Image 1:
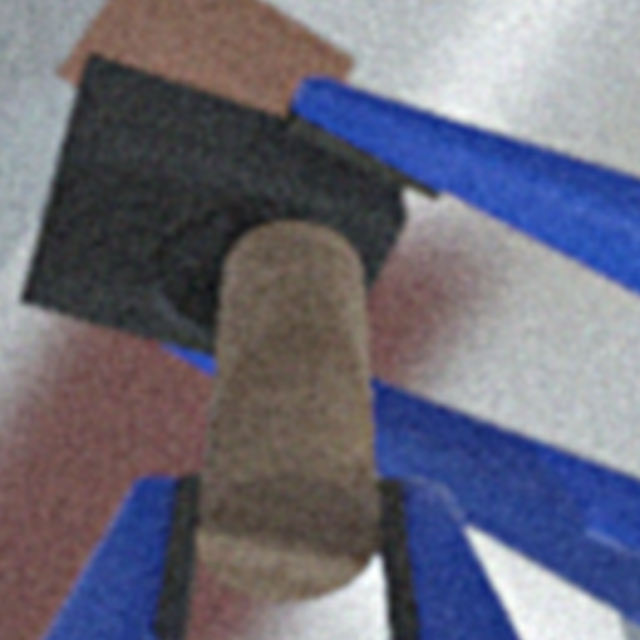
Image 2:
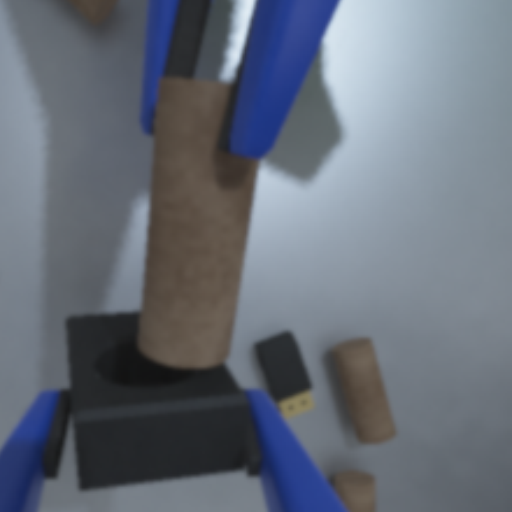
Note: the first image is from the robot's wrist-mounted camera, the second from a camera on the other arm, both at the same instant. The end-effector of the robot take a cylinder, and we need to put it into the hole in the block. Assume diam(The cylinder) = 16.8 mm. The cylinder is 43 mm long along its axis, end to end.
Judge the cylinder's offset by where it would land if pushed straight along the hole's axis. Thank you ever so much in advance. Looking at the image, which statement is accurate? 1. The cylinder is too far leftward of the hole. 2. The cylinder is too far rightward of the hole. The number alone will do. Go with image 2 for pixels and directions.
2
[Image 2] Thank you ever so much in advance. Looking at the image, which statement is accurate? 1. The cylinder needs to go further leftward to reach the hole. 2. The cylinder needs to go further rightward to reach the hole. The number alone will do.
1
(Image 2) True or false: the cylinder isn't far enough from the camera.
True
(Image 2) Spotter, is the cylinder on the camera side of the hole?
Yes
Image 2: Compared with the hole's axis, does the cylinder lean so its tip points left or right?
Left
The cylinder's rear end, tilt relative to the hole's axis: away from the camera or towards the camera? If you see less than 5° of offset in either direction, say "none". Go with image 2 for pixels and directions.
none
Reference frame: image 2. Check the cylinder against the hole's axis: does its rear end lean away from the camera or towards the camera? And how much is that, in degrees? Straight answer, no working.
Away, 2°
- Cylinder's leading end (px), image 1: x=293, y=281
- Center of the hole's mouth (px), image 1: x=233, y=279
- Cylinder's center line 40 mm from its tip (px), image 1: x=289, y=517
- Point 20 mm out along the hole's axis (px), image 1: x=223, y=390
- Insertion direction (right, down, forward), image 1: [0.01, -0.68, 0.73]
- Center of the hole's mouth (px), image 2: x=146, y=358
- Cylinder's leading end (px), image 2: x=184, y=347
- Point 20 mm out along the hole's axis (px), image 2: x=144, y=258
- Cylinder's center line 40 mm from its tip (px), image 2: x=212, y=106
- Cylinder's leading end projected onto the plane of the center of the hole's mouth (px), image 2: x=183, y=369
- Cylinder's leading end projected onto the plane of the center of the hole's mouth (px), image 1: x=294, y=257
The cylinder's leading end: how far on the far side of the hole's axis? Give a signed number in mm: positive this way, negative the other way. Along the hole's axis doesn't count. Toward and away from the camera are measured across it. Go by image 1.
-4.2
